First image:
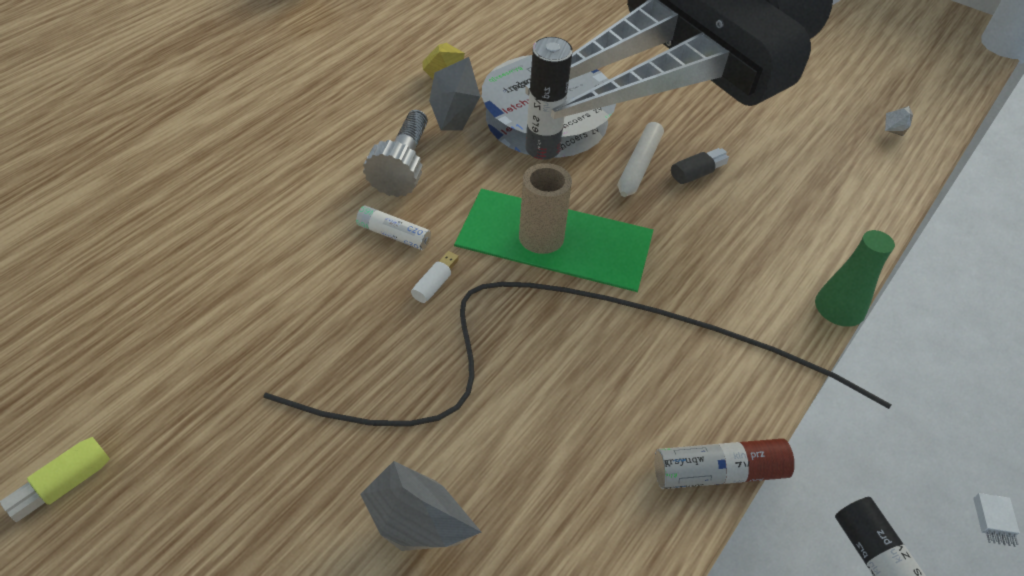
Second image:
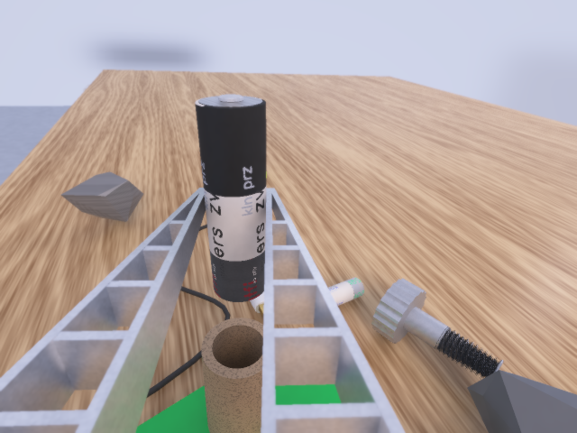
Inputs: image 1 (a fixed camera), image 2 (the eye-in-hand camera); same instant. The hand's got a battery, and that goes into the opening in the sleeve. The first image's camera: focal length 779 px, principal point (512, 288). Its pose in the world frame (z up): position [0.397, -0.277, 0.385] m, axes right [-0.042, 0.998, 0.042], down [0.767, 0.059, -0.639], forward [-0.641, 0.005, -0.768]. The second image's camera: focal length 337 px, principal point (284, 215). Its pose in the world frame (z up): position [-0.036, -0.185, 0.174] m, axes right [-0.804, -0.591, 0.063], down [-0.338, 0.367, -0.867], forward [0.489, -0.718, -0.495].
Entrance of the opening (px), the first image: (547, 179)
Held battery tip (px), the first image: (542, 147)
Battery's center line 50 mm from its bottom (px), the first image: (549, 79)
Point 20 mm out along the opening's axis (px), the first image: (549, 155)
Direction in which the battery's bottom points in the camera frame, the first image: [-0.04, 0.60, 0.80]
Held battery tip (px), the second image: (240, 284)
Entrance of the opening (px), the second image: (238, 345)
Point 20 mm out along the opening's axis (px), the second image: (238, 311)
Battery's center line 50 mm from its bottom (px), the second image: (234, 164)
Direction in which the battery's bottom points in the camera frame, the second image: [-0.02, 0.88, 0.47]
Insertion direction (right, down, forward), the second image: [-0.06, 0.87, 0.49]
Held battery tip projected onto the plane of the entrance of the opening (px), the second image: (240, 333)
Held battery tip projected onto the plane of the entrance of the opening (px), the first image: (539, 182)
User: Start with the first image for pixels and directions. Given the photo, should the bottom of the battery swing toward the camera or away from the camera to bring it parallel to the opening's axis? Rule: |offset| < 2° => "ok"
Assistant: Toward
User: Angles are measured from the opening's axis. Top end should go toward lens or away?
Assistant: away
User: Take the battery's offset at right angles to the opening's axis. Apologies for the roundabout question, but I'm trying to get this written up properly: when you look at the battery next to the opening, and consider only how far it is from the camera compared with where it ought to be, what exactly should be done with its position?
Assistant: Move it farther from the camera
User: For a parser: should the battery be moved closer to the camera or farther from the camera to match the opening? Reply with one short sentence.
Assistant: It should be moved farther from the camera.
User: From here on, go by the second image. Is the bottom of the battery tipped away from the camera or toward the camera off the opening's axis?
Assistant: Toward
